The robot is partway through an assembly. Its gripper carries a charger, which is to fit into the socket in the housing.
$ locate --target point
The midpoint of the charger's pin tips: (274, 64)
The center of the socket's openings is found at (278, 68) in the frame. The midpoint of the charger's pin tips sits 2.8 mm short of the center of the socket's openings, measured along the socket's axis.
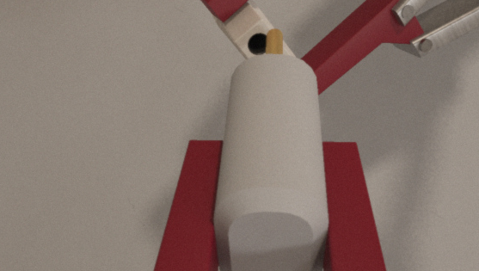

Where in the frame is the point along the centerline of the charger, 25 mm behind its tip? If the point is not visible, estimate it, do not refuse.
(273, 123)
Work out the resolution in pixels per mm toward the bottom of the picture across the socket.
3.3
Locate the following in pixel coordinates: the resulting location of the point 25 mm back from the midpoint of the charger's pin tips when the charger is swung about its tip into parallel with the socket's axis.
(302, 102)
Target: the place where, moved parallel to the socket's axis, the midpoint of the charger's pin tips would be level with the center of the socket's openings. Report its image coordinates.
(271, 61)
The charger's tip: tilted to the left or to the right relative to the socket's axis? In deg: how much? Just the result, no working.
16° right
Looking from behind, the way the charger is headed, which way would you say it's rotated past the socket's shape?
Clockwise.
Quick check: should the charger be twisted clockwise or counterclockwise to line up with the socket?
counterclockwise
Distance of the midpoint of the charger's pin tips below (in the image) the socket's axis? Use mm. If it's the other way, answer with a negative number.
-2.4
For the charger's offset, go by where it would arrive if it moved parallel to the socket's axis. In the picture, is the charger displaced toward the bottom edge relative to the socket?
No
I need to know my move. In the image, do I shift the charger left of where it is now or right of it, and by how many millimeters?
Right of it, 1.9 mm
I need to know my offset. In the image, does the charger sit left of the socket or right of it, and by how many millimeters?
Left of it, 1.9 mm
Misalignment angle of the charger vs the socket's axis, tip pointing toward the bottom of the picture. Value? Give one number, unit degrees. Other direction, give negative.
-13
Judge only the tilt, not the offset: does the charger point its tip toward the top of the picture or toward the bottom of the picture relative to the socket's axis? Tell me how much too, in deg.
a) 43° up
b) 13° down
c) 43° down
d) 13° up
d
